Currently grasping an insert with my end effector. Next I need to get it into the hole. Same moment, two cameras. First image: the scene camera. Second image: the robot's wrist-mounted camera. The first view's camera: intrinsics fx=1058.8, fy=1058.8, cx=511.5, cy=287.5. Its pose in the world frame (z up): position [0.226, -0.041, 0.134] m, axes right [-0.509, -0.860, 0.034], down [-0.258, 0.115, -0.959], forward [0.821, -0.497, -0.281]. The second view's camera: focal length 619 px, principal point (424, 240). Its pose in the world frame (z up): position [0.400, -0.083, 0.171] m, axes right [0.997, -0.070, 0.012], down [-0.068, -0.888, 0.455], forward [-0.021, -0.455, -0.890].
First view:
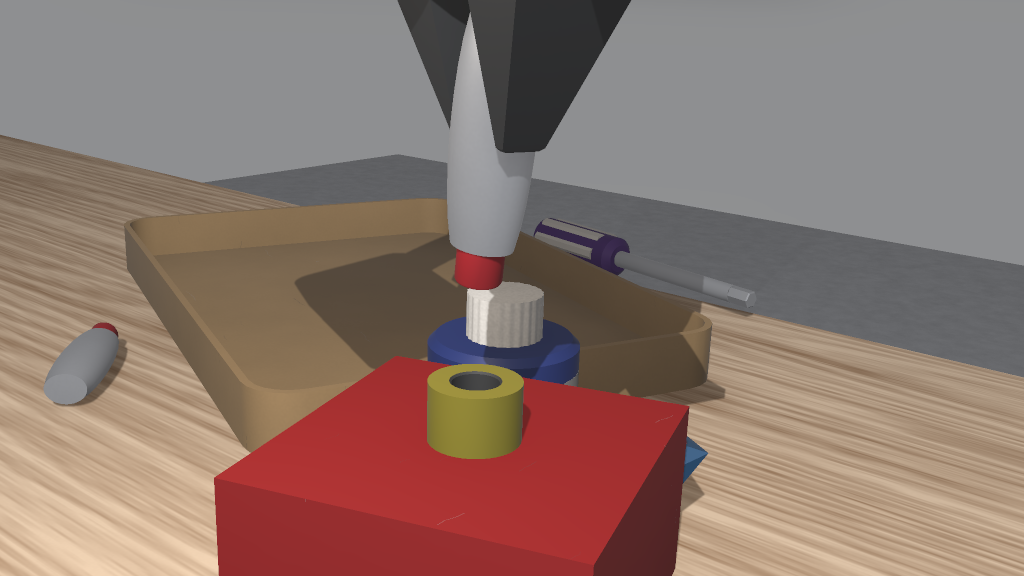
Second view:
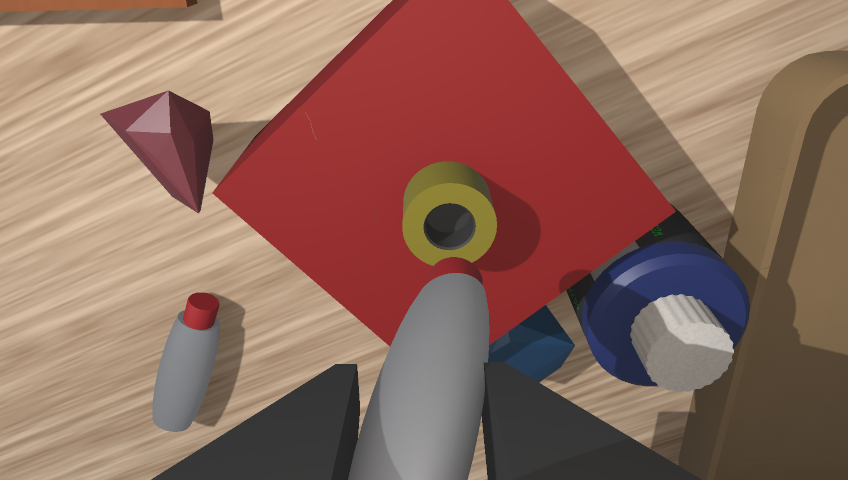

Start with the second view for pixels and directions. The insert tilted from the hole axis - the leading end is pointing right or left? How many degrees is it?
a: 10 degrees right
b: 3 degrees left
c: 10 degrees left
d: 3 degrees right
a

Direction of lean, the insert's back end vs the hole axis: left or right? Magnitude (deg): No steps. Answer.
Left, 10 degrees

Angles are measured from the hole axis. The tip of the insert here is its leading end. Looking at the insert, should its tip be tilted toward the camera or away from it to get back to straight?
toward
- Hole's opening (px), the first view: (475, 380)
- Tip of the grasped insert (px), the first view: (478, 279)
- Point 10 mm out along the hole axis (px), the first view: (476, 334)
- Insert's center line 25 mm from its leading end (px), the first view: (490, 160)
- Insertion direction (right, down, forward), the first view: [-0.03, 0.96, 0.28]
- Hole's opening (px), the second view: (449, 227)
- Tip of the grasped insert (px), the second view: (455, 279)
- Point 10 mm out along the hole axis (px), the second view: (452, 249)
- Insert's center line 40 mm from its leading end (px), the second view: (415, 445)
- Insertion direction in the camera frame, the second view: [-0.01, -0.46, 0.89]
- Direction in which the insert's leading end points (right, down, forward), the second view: [0.17, -0.44, 0.88]
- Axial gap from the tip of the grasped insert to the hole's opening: 21.4 mm
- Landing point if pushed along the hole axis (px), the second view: (449, 227)
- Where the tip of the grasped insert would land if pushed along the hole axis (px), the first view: (475, 380)
